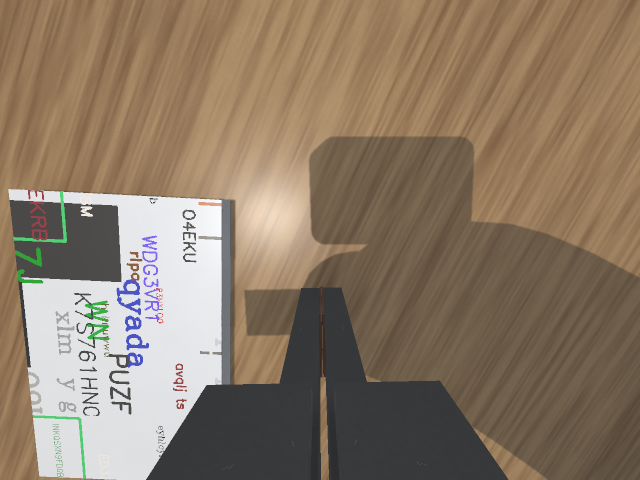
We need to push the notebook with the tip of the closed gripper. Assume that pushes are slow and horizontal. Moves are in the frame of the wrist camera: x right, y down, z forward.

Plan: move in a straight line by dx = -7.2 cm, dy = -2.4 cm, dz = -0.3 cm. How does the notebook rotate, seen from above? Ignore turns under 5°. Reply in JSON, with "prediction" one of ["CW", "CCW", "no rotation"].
{"prediction": "CCW"}
